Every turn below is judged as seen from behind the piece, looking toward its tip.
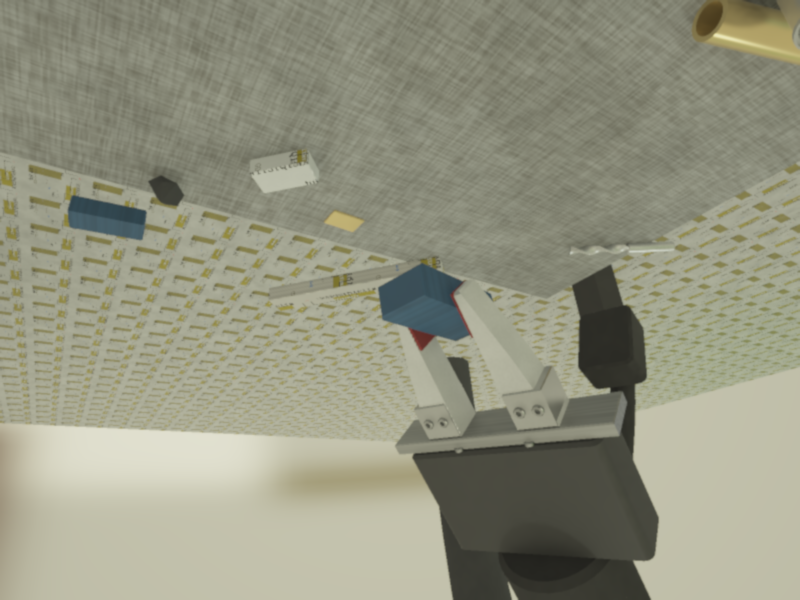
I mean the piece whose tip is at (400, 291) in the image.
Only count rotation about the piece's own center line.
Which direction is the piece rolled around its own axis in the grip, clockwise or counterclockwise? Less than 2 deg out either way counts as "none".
Clockwise
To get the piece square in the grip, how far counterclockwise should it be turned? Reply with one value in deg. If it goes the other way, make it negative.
8
